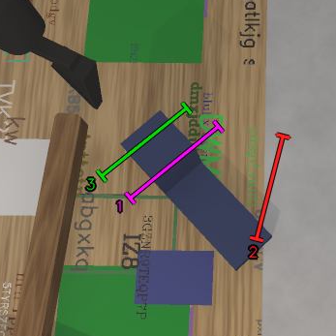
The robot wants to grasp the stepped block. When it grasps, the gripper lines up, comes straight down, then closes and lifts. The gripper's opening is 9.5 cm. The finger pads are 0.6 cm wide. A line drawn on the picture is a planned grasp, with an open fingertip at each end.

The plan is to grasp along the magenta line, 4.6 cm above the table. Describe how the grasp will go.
It's held firmly, and lifts cleanly.
